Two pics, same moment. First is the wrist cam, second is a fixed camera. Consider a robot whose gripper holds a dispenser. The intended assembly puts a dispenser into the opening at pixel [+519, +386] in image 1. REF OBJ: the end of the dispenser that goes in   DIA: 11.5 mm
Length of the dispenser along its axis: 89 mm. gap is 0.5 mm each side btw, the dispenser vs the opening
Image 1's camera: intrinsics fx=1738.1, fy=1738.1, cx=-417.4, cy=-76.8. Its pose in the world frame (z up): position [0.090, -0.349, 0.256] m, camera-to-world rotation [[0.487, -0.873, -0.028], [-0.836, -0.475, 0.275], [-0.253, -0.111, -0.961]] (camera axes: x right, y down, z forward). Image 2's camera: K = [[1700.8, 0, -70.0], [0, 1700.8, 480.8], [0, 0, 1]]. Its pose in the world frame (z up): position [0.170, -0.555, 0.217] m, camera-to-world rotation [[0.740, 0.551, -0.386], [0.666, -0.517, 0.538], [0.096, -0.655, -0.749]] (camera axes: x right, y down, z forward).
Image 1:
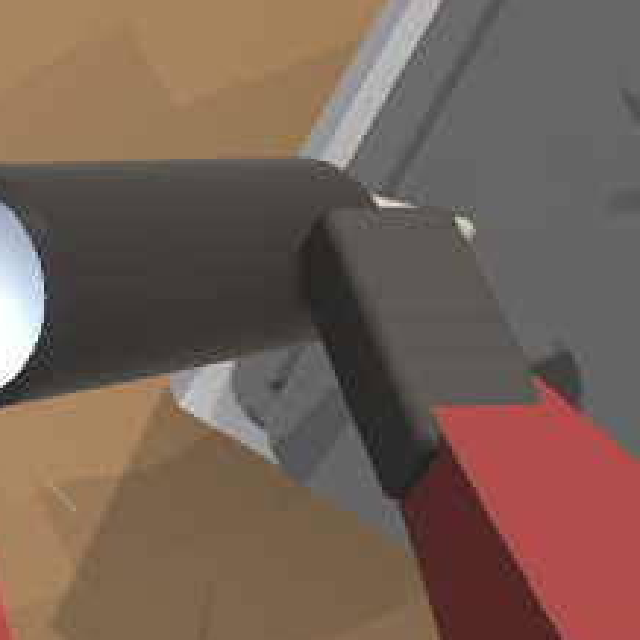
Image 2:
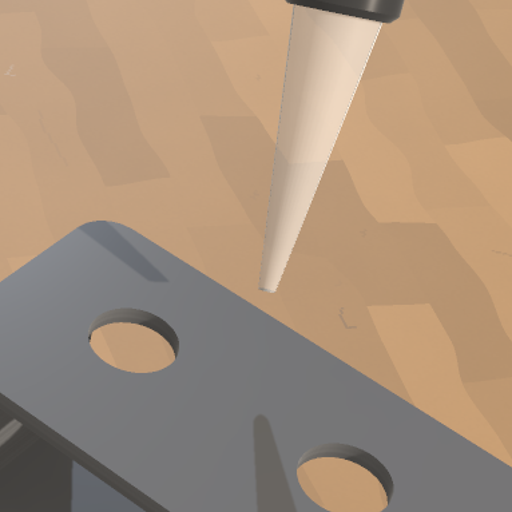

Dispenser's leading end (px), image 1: (461, 230)
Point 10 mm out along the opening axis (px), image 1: (547, 401)
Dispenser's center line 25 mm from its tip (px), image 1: (359, 241)
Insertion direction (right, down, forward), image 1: [0.25, 0.11, 0.96]
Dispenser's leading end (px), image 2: (266, 290)
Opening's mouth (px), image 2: (133, 339)
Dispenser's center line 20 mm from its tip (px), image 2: (304, 141)
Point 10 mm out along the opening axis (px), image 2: (147, 285)
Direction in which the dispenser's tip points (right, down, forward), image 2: [-0.19, 0.93, 0.31]
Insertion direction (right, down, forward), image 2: [-0.10, 0.65, 0.75]
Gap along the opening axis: 8.1 mm
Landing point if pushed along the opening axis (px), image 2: (252, 333)
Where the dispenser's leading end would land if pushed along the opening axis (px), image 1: (443, 225)
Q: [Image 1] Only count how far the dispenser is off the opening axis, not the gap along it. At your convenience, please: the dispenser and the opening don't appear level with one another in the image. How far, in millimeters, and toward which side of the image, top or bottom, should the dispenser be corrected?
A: Toward the bottom, 15.8 mm
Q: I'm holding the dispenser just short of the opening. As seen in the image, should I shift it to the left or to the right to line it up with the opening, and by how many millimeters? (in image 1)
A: To the right, 6.3 mm
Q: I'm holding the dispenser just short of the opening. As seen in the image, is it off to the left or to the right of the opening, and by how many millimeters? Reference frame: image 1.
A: To the left, 6.3 mm
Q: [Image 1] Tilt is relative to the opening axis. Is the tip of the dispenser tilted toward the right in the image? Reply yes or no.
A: yes
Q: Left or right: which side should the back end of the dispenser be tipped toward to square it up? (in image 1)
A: Right
